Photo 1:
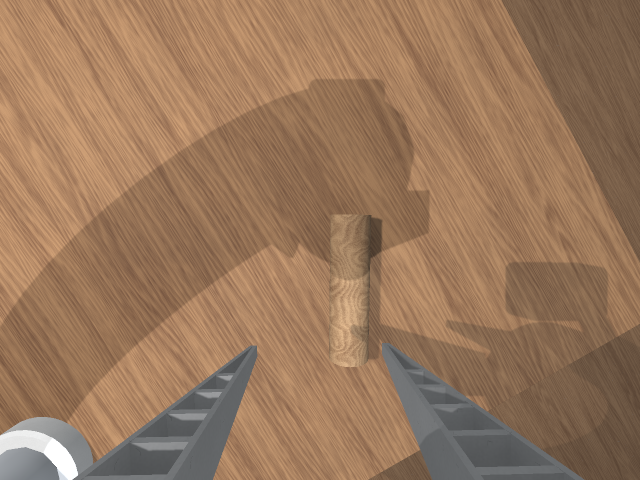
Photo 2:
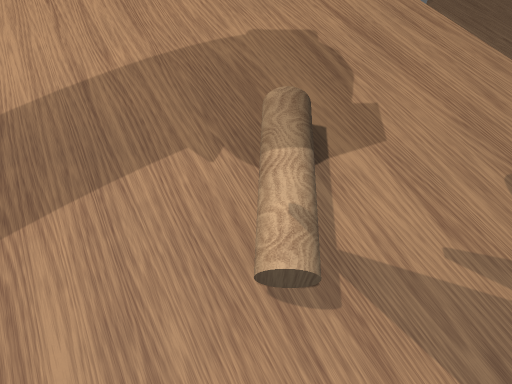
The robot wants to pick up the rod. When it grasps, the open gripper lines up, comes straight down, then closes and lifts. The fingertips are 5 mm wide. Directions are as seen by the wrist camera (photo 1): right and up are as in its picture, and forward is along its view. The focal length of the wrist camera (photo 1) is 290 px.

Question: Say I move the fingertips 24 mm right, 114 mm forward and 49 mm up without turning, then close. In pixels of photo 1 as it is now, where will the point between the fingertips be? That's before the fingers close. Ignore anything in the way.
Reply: (348, 241)

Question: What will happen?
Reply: It's held firmly, and lifts cleanly.

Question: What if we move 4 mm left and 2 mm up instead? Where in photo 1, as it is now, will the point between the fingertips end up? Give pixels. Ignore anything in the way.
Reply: (311, 345)

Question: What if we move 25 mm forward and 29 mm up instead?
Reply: (319, 279)

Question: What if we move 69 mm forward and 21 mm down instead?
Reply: (319, 342)

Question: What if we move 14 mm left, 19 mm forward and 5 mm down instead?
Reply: (293, 345)
